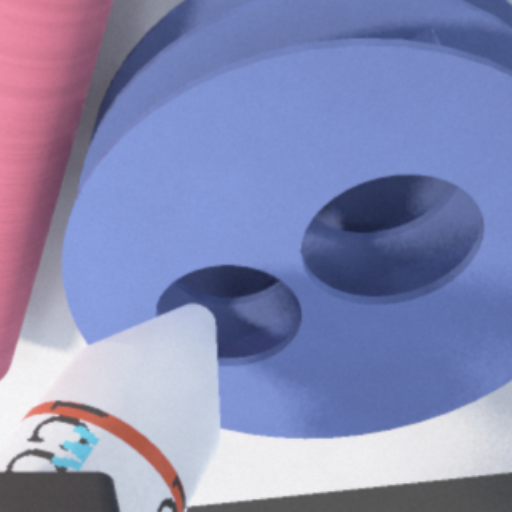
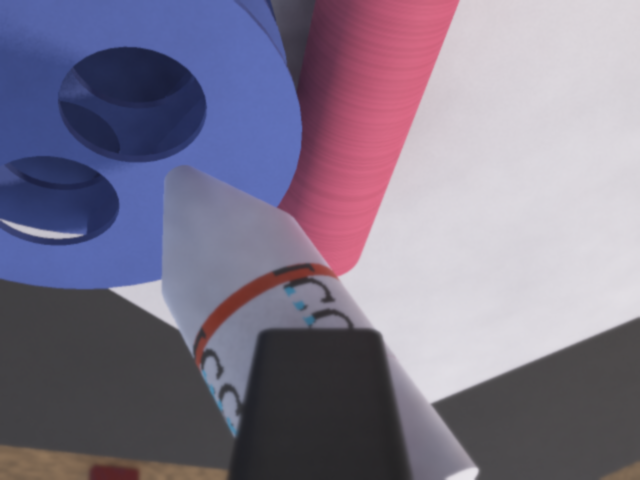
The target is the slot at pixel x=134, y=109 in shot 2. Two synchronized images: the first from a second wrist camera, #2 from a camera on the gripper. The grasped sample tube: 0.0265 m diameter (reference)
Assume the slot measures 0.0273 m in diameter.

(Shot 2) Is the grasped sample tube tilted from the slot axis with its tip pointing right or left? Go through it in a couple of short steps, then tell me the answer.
Tip at (180, 178)
30 mm back along its center line: (250, 290)
If it were straight, that would be at (189, 304)
The difference has a component of 61.6 px right
At about 6.05 px/mm, that's 61.6 / 6.05 = 10.2 mm
Its tail end leans asin(10.2 / 30) = 20° that way, so its tip points left
Answer: Left
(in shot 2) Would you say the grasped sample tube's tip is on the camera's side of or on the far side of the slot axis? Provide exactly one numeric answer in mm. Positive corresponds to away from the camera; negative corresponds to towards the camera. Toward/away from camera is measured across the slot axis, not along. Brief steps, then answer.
Shot 2: tip at (180, 178), slot at (134, 109)
Shot 1: tip at (197, 319), slot at (226, 319)
Let g be the gap along the axis, d the offset away from shot 2's camera, and s the offset to the right in shot 2
s ≈ 8.0 mm
In shot 2 it looks 12.7 mm out along the axis: 0.61 g + 0.79 d - 0.04 s = 12.7
In shot 1 it looks 0.1 mm out along the axis: 0.71 g - 0.67 d - 0.23 s = 0.1
Solving: g = 10.6 mm, d = 8.3 mm
Answer: 8.3
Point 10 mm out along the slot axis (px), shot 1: (224, 357)
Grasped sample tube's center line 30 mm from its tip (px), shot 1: (120, 437)
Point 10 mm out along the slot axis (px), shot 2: (135, 143)
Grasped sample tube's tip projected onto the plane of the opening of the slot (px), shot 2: (177, 142)
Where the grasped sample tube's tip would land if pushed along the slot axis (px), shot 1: (200, 278)
